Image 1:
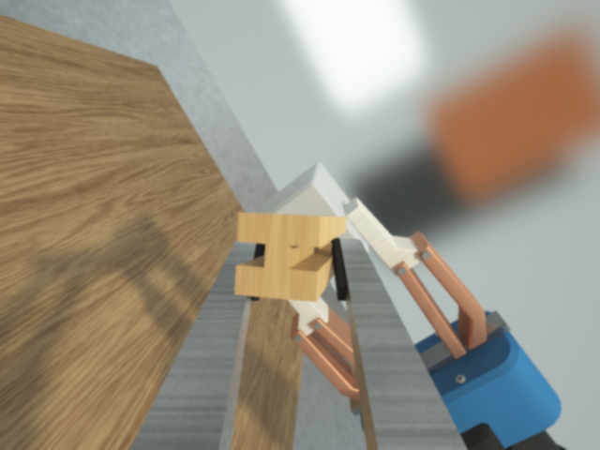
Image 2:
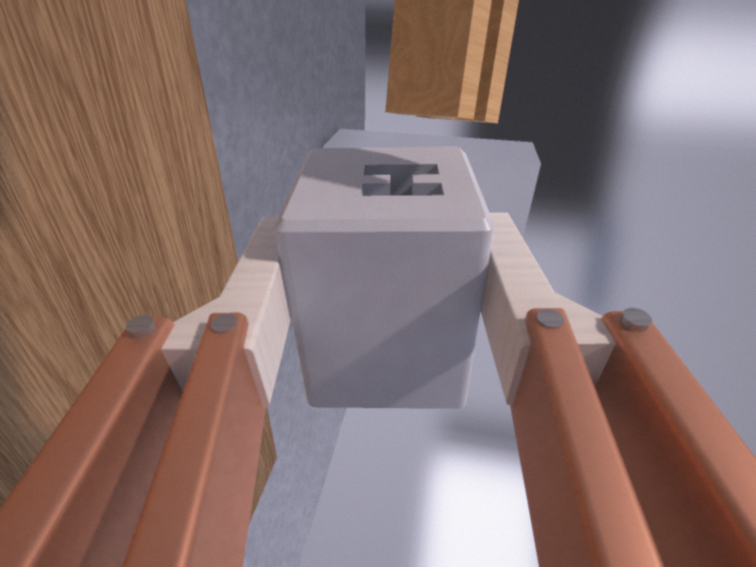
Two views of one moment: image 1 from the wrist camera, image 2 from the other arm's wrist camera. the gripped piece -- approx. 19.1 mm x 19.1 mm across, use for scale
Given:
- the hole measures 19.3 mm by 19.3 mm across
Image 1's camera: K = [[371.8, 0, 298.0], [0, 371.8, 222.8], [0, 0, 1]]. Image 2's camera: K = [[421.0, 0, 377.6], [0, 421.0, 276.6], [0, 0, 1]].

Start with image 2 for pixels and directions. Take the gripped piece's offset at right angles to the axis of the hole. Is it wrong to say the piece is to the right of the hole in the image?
No
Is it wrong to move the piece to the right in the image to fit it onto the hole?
Yes
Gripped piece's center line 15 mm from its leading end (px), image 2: [451, 45]
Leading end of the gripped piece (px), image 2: [442, 117]
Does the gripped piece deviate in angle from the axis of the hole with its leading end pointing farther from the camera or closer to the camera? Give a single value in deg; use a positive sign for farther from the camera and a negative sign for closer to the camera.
-17
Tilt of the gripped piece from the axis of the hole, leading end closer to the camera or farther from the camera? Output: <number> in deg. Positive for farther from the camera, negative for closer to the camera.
-17
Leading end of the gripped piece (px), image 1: [325, 236]
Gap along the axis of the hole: 14 mm
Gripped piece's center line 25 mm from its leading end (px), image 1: [317, 239]
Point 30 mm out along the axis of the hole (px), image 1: [309, 264]
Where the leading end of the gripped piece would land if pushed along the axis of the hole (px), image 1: [325, 226]
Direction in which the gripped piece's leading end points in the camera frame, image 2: [-0.09, 0.94, 0.33]
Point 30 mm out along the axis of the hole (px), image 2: [403, 42]
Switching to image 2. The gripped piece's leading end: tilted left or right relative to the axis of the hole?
Left
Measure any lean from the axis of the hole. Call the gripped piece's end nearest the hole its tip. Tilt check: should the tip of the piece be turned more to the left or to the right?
right
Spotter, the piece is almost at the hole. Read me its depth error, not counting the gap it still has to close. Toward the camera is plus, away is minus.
-3 mm
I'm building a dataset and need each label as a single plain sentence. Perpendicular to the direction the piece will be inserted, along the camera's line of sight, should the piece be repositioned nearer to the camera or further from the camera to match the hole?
It should be repositioned nearer to the camera.
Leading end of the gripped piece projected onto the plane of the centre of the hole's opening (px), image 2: [438, 174]
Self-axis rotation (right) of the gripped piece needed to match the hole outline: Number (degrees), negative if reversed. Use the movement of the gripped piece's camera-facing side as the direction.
39
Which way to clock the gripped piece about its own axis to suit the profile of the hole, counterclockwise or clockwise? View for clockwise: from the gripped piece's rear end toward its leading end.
Counterclockwise
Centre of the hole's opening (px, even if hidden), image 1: [313, 240]
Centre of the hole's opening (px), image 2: [401, 178]
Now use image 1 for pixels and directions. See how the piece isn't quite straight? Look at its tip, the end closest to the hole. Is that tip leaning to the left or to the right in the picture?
Right
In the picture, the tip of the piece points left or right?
right
